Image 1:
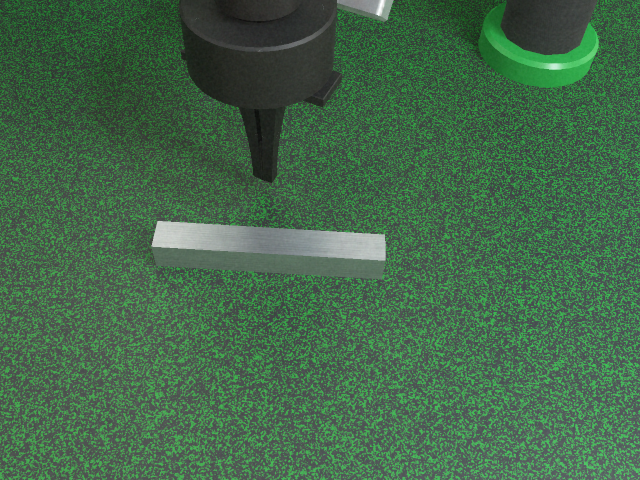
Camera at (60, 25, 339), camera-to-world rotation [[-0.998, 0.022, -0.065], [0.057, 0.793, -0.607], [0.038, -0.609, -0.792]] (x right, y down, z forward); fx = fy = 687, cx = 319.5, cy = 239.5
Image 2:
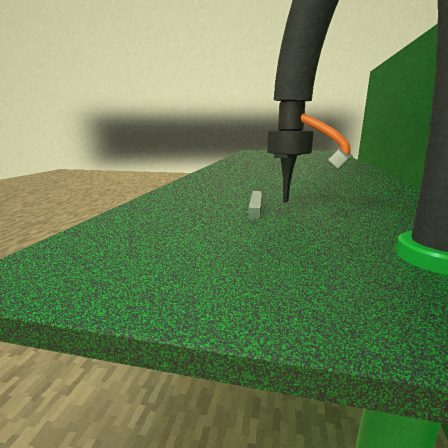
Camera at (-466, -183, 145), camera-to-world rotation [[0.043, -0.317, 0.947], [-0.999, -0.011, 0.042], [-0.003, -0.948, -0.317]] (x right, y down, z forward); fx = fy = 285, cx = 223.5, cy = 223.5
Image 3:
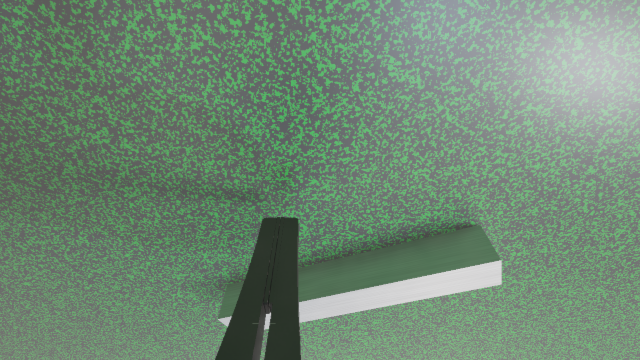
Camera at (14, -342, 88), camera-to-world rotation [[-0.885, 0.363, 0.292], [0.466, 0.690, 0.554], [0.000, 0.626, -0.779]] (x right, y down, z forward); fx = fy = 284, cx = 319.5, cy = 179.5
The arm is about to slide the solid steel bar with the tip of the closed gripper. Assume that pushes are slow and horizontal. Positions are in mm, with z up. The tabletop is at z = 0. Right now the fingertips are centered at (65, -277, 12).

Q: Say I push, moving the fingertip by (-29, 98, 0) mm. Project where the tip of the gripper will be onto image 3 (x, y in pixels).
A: (423, 313)

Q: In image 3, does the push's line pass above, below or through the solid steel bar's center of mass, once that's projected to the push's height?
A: Above it

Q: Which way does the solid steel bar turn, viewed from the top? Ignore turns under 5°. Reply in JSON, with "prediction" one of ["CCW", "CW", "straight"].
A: {"prediction": "CW"}
